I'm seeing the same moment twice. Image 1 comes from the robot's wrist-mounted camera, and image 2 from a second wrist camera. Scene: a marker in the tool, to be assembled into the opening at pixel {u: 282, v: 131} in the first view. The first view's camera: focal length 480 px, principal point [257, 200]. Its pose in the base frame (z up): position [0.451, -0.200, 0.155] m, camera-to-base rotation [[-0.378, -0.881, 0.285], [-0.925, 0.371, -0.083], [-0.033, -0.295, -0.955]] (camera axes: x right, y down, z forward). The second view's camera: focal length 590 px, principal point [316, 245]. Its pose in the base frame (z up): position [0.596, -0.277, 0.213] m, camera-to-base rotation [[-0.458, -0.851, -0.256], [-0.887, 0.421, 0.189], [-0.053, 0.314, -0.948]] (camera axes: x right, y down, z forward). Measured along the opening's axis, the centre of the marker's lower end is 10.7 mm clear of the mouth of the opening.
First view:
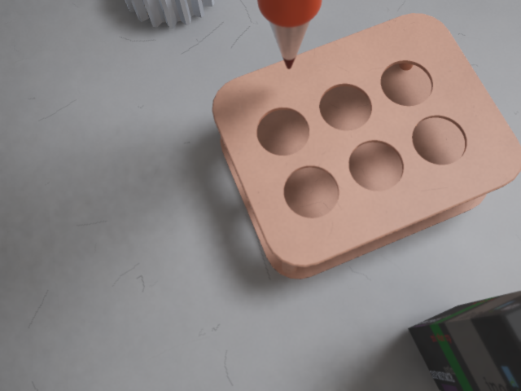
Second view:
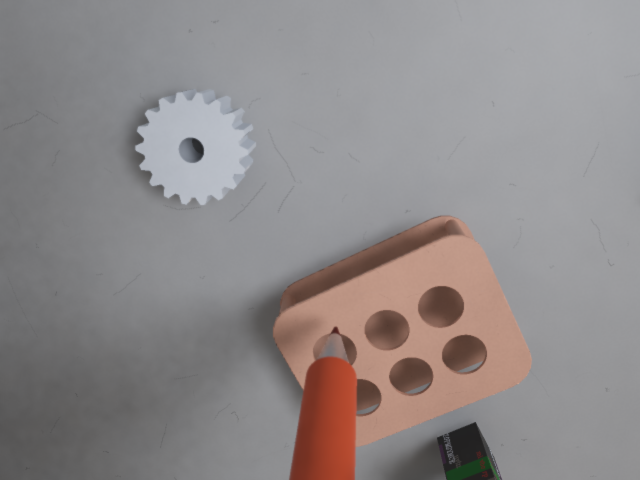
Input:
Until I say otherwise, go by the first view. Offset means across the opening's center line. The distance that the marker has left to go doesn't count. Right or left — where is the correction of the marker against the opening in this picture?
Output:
Left
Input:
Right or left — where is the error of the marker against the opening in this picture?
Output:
Right
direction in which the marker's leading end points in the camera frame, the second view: [0.07, -0.36, 0.93]
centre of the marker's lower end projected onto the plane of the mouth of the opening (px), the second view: [336, 314]
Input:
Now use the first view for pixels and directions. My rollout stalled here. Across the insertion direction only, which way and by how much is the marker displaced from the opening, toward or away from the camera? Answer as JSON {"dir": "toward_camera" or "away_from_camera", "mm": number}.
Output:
{"dir": "away_from_camera", "mm": 15.0}
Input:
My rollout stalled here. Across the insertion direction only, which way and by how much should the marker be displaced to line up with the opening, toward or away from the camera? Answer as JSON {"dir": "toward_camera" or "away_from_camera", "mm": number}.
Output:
{"dir": "toward_camera", "mm": 15.0}
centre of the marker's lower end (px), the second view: [335, 328]
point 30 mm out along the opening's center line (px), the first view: [285, 76]
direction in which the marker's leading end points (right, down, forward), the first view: [0.06, 0.25, 0.97]
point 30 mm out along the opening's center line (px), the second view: [332, 400]
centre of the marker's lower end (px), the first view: [289, 66]
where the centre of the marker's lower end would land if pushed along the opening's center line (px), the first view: [287, 86]
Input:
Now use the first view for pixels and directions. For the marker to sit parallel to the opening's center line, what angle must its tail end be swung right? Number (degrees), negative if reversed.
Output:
1
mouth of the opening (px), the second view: [334, 353]
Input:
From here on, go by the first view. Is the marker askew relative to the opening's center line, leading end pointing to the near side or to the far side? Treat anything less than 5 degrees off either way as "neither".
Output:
neither
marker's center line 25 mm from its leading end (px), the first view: [289, 11]
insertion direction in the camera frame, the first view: [0.03, 0.30, 0.95]
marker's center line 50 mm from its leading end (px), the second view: [327, 424]
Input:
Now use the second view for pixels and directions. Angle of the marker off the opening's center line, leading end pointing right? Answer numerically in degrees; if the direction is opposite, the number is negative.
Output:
1
